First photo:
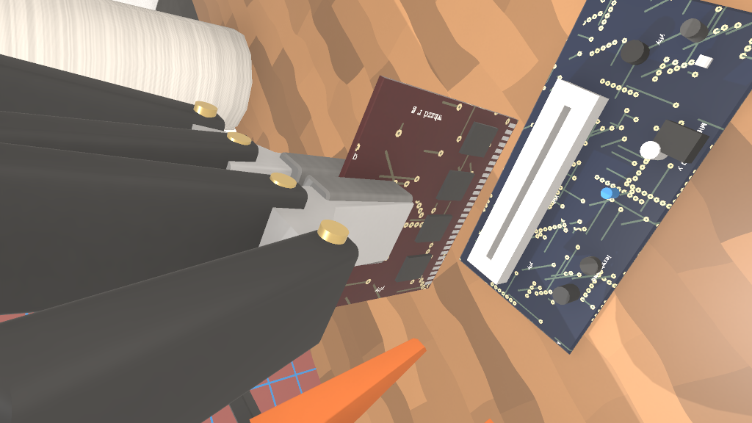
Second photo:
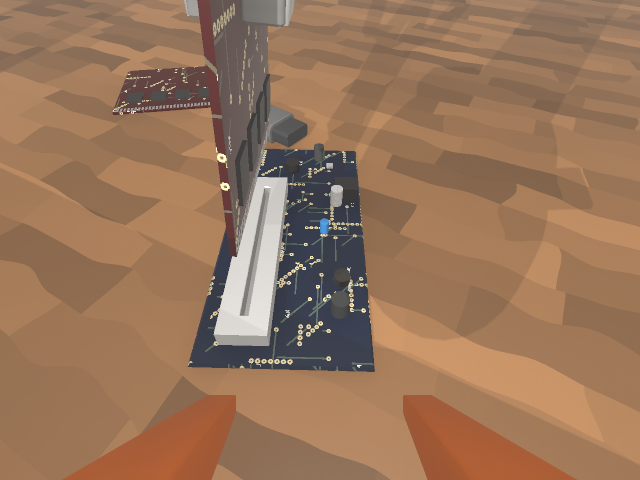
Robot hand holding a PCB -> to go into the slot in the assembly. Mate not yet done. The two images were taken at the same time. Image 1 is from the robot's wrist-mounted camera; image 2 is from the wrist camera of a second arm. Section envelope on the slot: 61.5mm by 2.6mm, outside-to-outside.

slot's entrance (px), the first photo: (524, 188)
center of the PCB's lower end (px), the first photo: (468, 209)
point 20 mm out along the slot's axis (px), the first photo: (491, 188)
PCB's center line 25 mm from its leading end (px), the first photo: (419, 208)
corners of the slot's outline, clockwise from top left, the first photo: (564, 105), (570, 108), (490, 260), (485, 256)
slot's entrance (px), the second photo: (257, 240)
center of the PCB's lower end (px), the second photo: (253, 181)
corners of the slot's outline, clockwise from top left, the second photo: (264, 187), (270, 187), (248, 315), (239, 314)
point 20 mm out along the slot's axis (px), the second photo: (250, 200)
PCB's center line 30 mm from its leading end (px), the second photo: (248, 73)
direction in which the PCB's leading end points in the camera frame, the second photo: [-0.09, 0.73, 0.68]
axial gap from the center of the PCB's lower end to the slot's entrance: 32.3 mm
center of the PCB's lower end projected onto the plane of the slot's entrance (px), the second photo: (264, 252)
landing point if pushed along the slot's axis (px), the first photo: (525, 206)
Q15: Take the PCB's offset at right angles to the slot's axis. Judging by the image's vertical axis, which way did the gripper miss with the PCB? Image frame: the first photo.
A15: Down
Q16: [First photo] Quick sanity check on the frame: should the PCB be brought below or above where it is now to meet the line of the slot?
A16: Above
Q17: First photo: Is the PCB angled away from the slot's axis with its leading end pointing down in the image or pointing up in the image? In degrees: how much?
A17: down, 2.1°
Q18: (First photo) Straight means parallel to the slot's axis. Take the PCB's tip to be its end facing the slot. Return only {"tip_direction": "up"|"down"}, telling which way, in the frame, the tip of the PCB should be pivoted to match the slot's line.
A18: {"tip_direction": "up"}
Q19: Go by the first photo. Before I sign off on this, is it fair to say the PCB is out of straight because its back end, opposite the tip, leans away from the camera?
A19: No
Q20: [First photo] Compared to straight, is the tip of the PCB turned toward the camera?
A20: No
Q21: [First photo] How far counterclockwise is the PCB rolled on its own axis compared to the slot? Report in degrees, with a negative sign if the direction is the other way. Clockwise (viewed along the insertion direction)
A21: 0.0
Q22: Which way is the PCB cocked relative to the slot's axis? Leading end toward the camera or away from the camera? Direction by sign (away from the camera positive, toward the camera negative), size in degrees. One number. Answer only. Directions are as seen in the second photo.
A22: -3.9
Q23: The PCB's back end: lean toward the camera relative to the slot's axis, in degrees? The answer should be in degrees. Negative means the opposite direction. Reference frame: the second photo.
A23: -3.9
